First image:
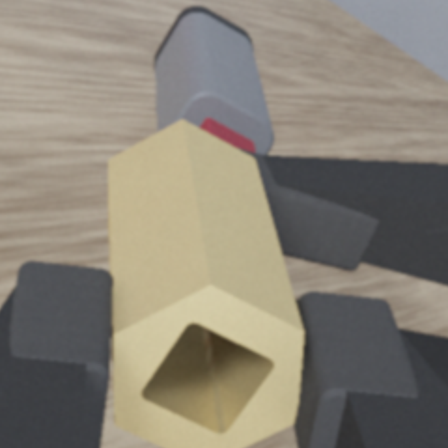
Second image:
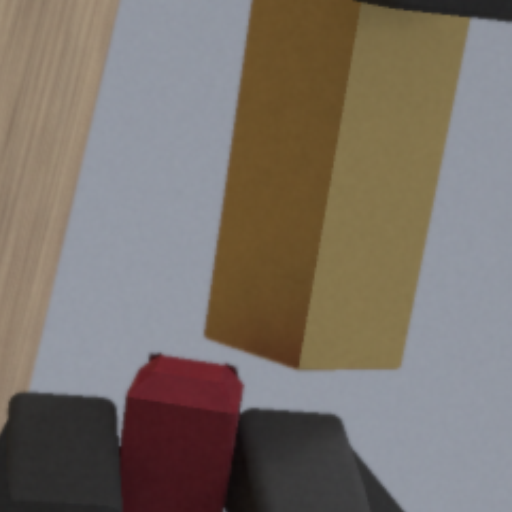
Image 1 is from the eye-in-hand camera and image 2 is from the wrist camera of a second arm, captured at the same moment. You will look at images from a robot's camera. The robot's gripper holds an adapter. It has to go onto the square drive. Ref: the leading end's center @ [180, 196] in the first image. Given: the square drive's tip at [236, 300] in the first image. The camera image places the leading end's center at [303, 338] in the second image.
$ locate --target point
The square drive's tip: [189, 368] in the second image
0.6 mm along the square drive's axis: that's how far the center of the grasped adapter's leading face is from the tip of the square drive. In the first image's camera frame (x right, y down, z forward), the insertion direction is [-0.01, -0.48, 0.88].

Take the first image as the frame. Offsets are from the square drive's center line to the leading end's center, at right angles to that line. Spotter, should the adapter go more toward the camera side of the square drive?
No

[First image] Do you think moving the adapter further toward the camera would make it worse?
Yes

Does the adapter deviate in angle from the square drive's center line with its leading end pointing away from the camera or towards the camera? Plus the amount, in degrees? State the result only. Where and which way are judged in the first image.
towards, 1°

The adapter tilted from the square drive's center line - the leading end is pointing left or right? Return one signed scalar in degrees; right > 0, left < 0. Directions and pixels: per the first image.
-2

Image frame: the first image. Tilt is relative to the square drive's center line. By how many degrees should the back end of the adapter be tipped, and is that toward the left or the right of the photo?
2°, toward the left.

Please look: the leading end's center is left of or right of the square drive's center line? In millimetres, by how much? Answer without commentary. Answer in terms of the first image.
left, 5.7 mm

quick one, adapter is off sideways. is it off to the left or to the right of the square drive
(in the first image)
to the left
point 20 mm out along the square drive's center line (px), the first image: [247, 381]
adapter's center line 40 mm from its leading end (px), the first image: [205, 369]
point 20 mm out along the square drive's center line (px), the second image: [223, 133]
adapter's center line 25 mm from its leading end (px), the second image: [349, 67]
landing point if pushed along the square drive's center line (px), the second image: [302, 344]
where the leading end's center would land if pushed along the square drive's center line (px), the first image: [180, 194]
